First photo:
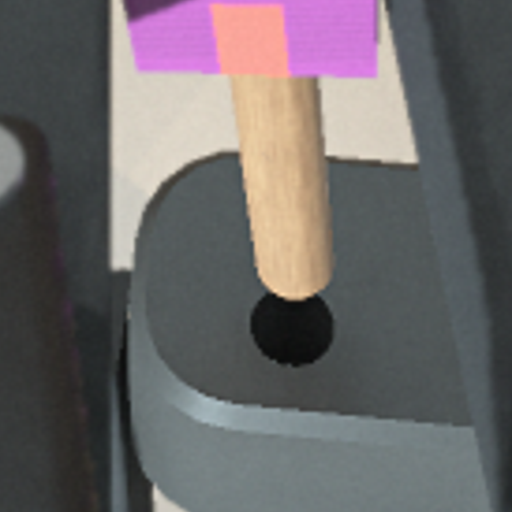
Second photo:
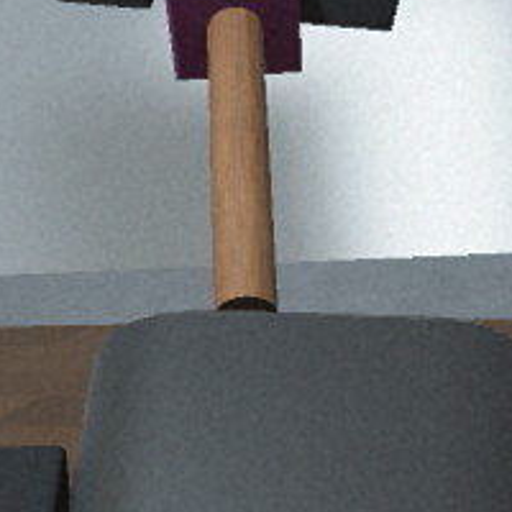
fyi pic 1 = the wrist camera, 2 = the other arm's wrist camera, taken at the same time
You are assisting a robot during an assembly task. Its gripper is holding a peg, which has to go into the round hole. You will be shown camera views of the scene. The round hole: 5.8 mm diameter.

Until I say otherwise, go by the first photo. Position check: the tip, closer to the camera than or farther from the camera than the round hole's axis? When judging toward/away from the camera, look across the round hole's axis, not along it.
Farther
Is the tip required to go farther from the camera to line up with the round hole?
No
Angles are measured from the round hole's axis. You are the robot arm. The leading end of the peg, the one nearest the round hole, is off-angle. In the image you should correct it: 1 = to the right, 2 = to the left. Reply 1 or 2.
2
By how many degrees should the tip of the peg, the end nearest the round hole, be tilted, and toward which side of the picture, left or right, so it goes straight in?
6° to the left
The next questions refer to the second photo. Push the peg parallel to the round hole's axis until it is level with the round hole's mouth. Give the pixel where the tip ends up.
(240, 373)
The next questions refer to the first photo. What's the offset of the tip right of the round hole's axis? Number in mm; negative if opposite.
0
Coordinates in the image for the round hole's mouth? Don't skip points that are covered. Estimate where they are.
(292, 325)
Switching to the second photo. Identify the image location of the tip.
(246, 316)
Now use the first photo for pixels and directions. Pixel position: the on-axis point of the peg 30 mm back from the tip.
(267, 17)
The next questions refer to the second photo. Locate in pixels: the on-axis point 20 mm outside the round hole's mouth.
(260, 167)
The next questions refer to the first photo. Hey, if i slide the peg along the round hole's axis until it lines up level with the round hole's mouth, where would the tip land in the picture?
(290, 299)
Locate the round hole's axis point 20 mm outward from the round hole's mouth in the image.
(310, 184)
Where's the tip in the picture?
(295, 262)
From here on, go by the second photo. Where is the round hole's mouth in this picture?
(241, 358)
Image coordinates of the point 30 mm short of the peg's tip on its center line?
(236, 56)
